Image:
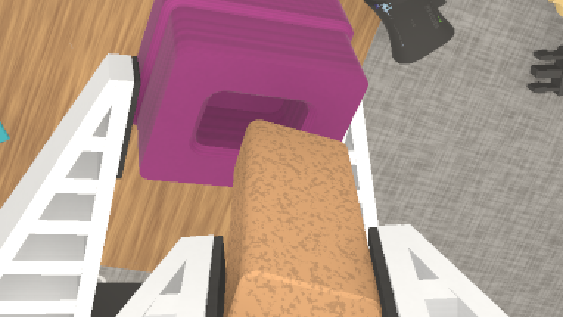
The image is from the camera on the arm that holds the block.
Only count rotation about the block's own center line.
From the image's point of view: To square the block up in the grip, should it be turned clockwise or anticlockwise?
Anticlockwise
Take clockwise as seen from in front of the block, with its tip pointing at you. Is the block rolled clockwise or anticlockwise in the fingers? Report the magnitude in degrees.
Anticlockwise, 20°
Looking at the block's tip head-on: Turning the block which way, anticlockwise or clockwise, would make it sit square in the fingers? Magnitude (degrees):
Clockwise, 20°
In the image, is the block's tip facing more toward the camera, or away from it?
Away
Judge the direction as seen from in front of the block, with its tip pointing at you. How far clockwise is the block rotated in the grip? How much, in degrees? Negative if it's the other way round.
-20
